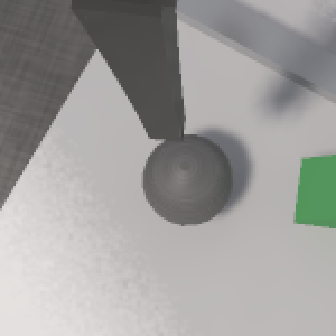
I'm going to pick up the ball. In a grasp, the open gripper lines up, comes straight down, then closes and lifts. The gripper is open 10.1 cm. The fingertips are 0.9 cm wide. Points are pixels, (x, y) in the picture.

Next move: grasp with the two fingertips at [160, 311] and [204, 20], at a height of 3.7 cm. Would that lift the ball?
No
